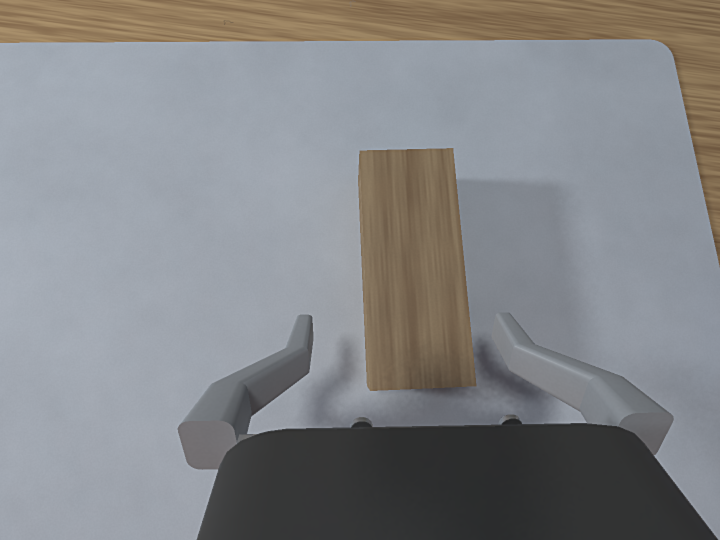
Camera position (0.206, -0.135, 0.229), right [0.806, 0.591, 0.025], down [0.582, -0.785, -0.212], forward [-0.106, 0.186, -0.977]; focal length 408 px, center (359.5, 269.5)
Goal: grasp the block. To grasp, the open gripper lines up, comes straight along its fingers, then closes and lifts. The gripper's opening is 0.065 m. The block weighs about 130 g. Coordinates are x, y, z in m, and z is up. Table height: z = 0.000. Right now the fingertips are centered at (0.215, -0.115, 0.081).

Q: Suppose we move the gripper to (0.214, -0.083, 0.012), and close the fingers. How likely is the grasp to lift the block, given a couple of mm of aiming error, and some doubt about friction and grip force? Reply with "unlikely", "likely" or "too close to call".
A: likely

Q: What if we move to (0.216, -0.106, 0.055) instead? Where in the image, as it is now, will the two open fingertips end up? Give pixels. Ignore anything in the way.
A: (332, 317) and (484, 315)

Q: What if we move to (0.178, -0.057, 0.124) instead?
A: (321, 78) and (542, 79)

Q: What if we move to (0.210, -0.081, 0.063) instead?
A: (356, 258) and (510, 256)

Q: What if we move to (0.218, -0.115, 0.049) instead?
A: (325, 338) and (474, 336)

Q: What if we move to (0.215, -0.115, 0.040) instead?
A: (321, 334) and (462, 333)

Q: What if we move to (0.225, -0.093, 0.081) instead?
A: (373, 294) and (549, 292)
